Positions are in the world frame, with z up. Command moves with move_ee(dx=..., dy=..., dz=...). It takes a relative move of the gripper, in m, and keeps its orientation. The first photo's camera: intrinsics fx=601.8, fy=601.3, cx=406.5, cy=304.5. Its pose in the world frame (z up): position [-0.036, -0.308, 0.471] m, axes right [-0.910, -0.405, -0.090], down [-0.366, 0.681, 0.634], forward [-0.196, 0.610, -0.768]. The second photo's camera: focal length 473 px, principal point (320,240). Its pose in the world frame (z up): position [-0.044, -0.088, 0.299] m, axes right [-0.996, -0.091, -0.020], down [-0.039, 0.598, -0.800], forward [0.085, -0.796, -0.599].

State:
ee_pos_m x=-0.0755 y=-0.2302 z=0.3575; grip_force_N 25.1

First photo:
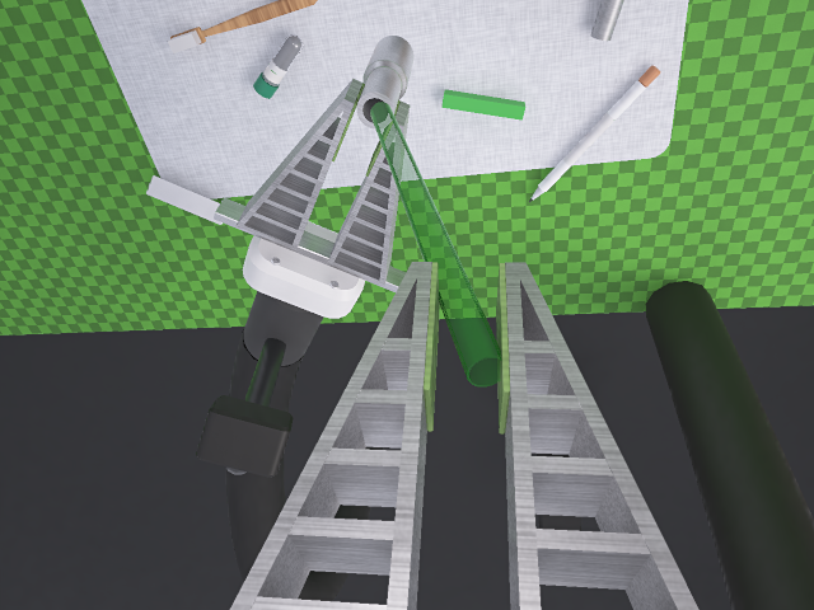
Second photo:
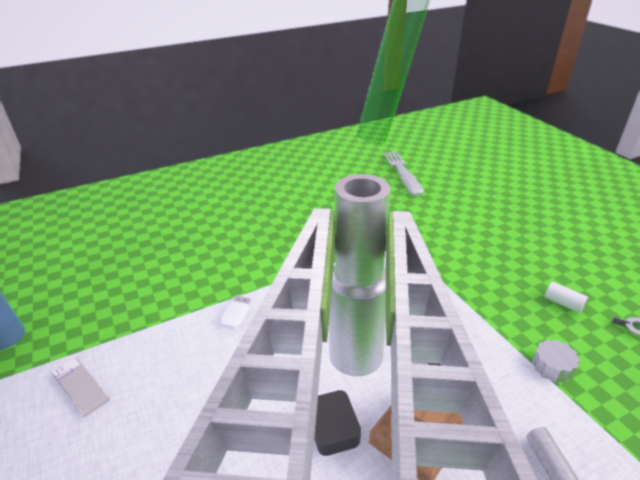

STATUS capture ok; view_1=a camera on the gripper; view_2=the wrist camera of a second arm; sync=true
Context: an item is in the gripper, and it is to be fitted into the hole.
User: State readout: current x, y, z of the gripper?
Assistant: x=-0.0755 y=-0.2302 z=0.3575
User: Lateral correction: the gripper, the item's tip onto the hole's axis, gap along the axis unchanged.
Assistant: move_ee(dx=0.0019, dy=0.0056, dz=0.0000)
